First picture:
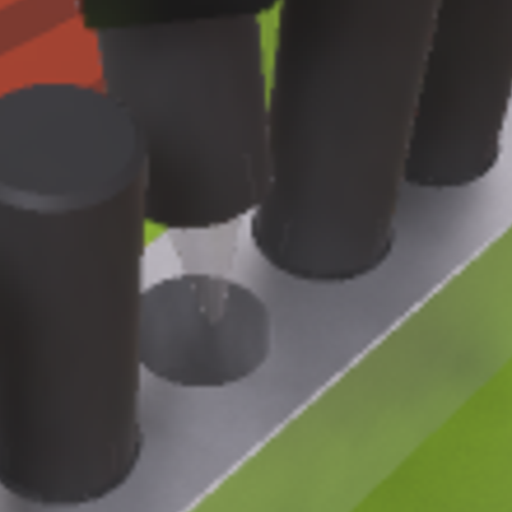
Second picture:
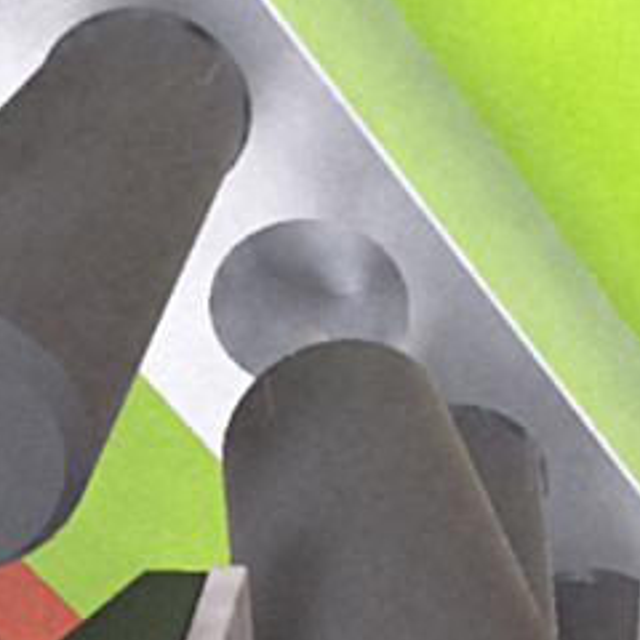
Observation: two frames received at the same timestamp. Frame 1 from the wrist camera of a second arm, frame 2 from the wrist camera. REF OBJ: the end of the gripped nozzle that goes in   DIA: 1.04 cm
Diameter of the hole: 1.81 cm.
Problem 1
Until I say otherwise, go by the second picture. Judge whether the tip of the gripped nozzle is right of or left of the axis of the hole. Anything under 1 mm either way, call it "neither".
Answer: neither
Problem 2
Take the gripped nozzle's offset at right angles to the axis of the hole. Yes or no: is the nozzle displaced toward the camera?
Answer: No
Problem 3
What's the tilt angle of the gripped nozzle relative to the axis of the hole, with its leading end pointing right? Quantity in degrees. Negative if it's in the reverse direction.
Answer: -12
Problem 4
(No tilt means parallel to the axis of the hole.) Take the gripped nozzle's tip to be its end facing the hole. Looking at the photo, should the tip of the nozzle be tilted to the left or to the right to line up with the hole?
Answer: To the right.
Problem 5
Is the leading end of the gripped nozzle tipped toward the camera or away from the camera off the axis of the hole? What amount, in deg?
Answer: 9° away
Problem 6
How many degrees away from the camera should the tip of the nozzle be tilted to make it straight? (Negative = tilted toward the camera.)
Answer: -9°
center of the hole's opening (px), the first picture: [199, 329]
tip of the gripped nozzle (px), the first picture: [214, 317]
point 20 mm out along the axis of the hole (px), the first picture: [209, 209]
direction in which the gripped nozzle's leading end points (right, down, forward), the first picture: [0.15, 0.75, 0.64]
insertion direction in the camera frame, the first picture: [0.00, 0.61, 0.79]
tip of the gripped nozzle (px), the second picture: [308, 335]
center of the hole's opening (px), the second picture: [309, 308]
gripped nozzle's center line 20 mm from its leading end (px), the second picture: [339, 453]
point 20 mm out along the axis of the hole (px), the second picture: [276, 449]
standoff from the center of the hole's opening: 1.6 mm
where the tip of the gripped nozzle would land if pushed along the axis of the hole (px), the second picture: [310, 325]
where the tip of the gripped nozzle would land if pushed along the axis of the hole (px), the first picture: [213, 326]
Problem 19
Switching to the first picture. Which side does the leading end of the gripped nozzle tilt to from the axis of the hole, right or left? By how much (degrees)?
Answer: 10° right
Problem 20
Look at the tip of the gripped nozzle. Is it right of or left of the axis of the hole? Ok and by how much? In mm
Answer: 1.7 mm right
